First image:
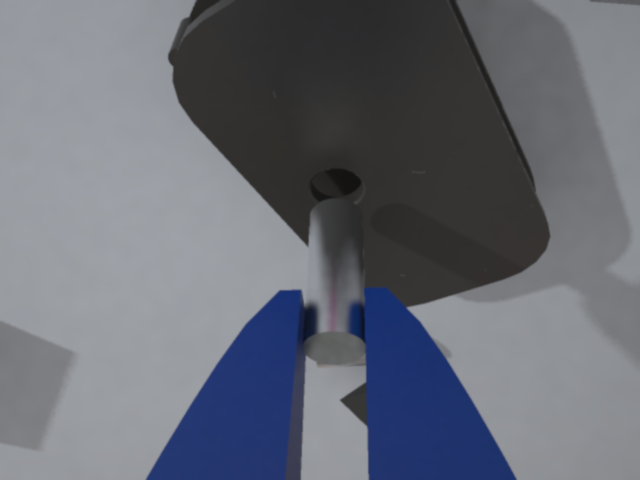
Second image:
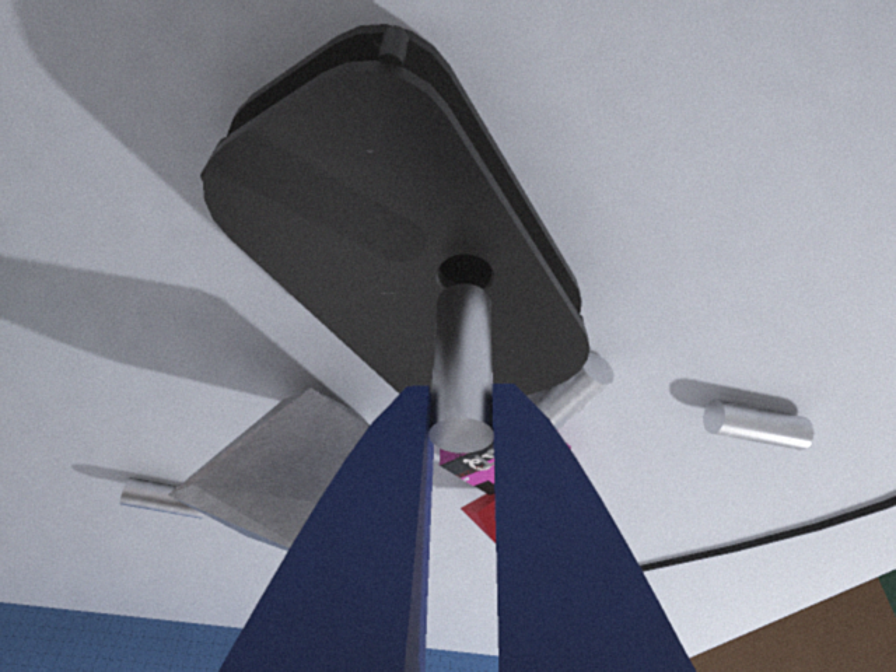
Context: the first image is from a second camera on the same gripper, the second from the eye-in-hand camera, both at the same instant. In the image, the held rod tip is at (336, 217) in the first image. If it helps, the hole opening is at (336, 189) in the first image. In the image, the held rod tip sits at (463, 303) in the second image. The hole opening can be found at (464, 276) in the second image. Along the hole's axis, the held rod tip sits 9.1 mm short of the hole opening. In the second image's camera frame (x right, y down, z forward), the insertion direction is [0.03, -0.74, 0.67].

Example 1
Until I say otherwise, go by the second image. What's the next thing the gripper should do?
It's lined up and straight, so guide it straight in.
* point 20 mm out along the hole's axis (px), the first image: (335, 253)
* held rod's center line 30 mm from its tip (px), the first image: (334, 327)
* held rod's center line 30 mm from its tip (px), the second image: (461, 414)
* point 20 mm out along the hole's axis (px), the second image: (463, 339)
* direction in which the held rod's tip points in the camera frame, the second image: [0.03, -0.74, 0.67]
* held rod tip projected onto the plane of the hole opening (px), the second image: (464, 276)
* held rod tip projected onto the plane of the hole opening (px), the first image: (337, 190)

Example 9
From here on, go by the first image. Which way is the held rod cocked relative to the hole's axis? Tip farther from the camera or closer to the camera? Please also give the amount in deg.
0 degrees
